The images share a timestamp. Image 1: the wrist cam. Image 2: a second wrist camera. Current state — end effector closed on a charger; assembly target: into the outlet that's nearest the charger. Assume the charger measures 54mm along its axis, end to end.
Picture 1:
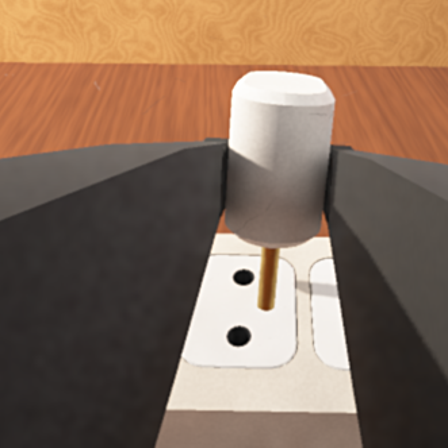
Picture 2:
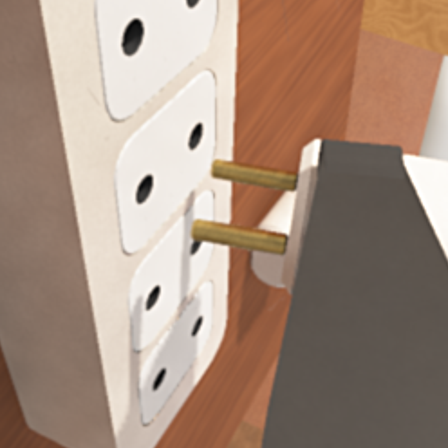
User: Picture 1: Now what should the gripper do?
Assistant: Swing the charger's rear end 2° to the left and 18° toward the viewer, pivoting on its leading end. Shift the charger 6.4 mm to the left. Then push it straight in.
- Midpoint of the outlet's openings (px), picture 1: [241, 304]
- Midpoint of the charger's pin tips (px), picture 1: [266, 286]
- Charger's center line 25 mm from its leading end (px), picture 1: [275, 195]
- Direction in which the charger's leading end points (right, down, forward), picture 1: [-0.09, 0.97, 0.22]
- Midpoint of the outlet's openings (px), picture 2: [171, 161]
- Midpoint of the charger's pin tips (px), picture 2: [202, 197]
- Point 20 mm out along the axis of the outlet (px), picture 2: [260, 196]
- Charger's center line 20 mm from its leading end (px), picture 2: [299, 213]
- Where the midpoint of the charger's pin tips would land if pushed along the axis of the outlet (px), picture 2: [172, 185]
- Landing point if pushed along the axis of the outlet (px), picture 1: [265, 305]

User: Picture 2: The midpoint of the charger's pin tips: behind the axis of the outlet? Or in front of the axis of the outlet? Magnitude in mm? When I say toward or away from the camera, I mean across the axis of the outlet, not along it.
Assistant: 4.7 mm behind
